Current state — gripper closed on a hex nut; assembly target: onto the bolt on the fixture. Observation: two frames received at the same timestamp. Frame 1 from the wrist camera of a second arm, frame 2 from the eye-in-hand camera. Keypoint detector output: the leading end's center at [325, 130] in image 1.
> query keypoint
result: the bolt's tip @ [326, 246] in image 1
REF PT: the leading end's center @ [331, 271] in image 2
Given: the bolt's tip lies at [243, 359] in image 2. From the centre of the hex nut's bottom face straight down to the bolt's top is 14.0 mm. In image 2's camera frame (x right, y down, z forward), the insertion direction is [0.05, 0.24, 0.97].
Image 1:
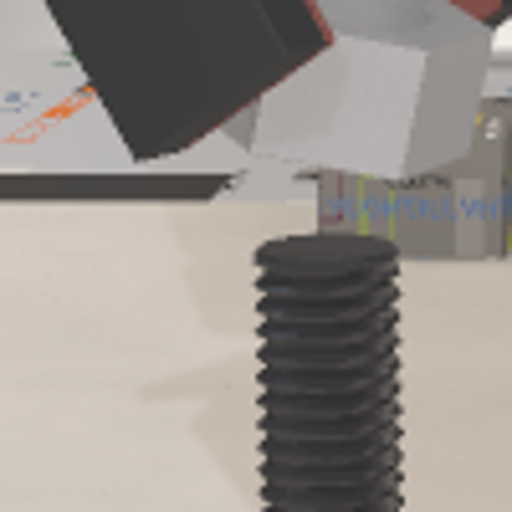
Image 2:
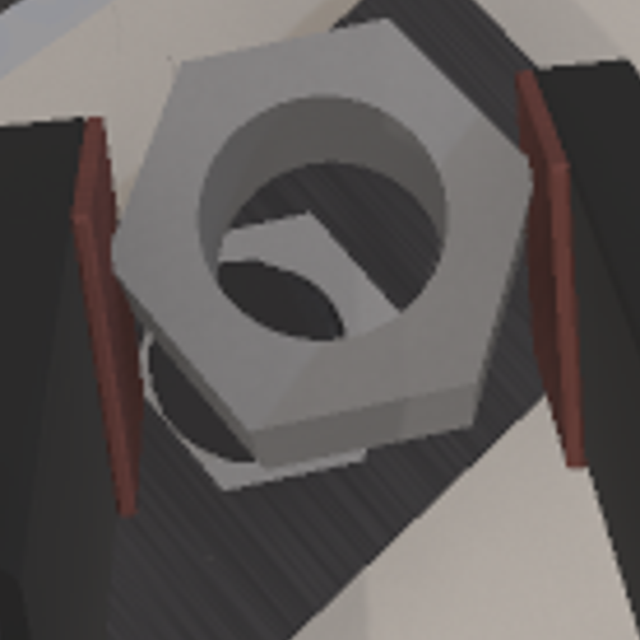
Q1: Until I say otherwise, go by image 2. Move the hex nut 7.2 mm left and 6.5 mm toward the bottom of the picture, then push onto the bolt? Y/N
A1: No. Swing the hex nut's tail end 15° toward the bottom of the picture, pivoting on its leading end. Then make that move, and push it straight on.
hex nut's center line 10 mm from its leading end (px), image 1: [344, 37]
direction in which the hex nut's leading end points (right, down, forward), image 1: [-0.21, 0.92, 0.32]
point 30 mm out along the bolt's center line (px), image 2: [218, 370]
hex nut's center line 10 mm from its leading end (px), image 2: [324, 230]
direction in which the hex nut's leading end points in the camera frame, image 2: [0.08, 0.47, 0.88]
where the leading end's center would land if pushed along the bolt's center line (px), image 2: [332, 275]
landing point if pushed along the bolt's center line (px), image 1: [328, 265]
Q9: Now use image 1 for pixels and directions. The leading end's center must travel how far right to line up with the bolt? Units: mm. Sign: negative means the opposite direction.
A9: -0.1
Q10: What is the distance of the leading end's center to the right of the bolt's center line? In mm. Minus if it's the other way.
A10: 0.1
